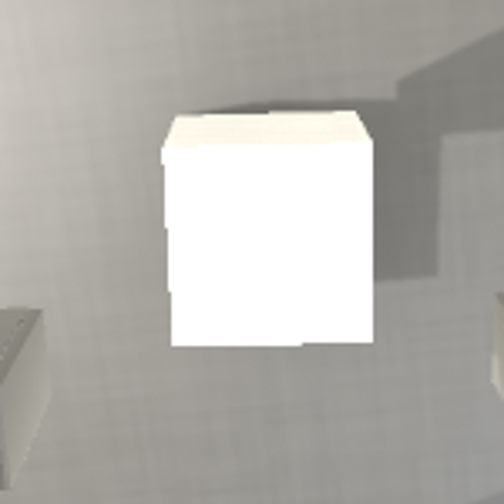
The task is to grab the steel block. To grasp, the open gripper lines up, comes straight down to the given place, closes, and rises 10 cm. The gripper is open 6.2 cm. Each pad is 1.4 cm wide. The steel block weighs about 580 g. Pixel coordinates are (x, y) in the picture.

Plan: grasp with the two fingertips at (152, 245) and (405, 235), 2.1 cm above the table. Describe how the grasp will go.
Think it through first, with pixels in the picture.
Way in: clear.
The fingers overlap it by 1.2 cm from their tips.
Width at the pads: 4.6 cm
Once gripped, the pads press on it head-on.
Weight: about 580 g
Center of mass: (268, 223), 0.3 cm horizontally from the middle of where it's gripped
The pads can hold that.
Answer: It's held firmly, and lifts cleanly.
